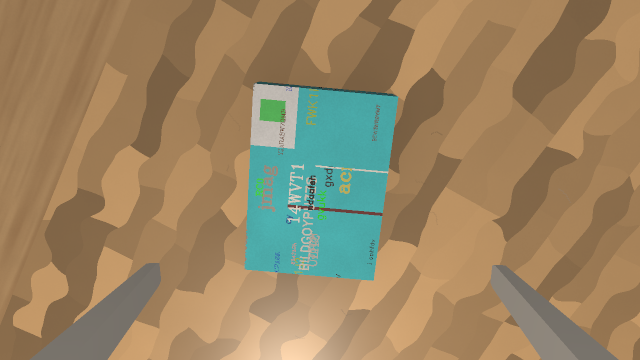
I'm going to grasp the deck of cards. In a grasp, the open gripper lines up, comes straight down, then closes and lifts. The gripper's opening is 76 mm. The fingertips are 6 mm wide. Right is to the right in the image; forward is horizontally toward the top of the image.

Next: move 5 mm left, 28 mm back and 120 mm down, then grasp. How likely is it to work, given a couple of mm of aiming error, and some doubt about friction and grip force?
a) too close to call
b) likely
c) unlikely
b

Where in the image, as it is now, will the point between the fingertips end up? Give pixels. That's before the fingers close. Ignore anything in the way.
(315, 212)

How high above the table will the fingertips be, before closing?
11 mm
